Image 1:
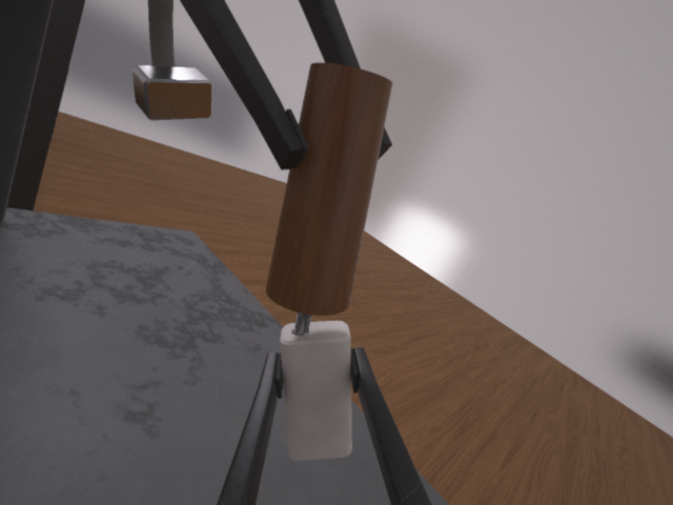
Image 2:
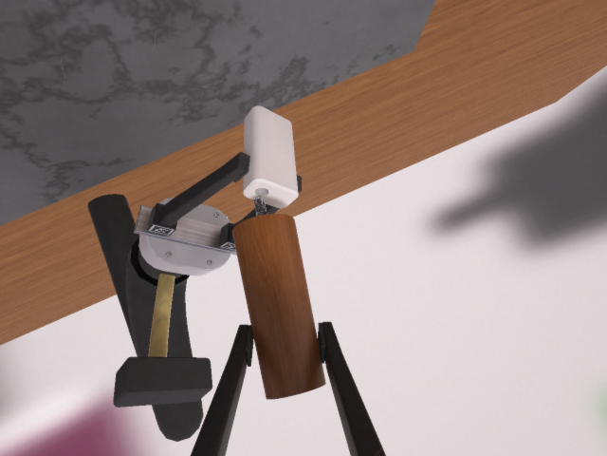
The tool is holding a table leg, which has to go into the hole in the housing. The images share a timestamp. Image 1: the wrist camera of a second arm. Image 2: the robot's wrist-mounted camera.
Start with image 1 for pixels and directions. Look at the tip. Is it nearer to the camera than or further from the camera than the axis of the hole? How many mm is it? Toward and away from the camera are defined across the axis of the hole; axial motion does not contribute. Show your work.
Image 1: tip at (301, 331), hole at (300, 331)
Image 2: tip at (258, 199), hole at (261, 192)
Let g be the gap along the axis, d the offset away from image 1's camera, and s the offset to the right in image 1
s ≈ 0.2 mm
In image 1 it looks -0.1 mm out along the axis: 0.89 g + 0.46 d = -0.1
In image 2 it looks 3.6 mm out along the axis: 0.8 g - 0.53 d + 0.29 s = 3.6
Solving: g = 1.9 mm, d = -3.8 mm
=> Nearer, 3.8 mm
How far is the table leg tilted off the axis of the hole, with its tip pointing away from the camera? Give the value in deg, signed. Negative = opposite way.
4
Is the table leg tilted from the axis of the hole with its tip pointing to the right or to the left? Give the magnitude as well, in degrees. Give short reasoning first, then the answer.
Tip at (301, 331)
50 mm back along its center line: (325, 210)
If it were straight, that would be at (294, 206)
The difference has a component of 30.0 px to the right
At about 2.77 px/mm, that's 30.0 / 2.77 = 10.8 mm
Its tail end leans asin(10.8 / 50) = 12° that way, so its tip points to the left
=> Left, 12°
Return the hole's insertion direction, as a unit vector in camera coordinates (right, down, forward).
[0.02, 0.97, 0.26]
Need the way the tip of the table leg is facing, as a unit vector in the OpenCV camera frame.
[-0.20, 0.93, 0.29]
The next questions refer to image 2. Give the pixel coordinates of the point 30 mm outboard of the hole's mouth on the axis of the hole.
(262, 242)
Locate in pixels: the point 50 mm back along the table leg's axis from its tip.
(276, 290)
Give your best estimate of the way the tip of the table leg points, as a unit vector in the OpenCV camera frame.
[-0.22, -0.92, 0.33]
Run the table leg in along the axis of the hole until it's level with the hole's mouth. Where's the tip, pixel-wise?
(258, 196)
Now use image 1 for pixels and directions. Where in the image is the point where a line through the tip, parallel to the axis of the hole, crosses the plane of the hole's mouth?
(301, 335)
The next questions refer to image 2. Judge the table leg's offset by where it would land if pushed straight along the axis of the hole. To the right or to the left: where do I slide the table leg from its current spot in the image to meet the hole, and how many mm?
To the right, 1.7 mm
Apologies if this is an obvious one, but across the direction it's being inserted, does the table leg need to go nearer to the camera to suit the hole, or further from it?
nearer
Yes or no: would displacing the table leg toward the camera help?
Yes
